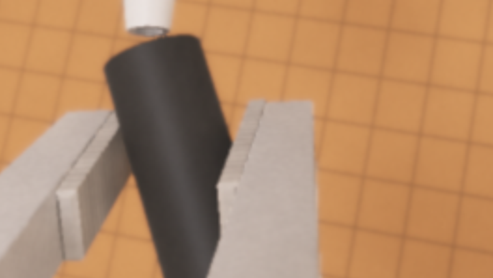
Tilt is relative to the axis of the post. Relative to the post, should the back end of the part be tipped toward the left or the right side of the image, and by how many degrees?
Toward the left side, 17.8 degrees
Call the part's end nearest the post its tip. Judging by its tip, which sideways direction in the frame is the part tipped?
Left
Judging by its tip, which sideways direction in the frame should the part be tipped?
Right
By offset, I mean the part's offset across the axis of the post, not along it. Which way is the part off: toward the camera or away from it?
Away from the camera, 2 mm.
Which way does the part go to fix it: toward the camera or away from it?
Toward the camera, 2 mm.
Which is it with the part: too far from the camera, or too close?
Too far from the camera, 2 mm.
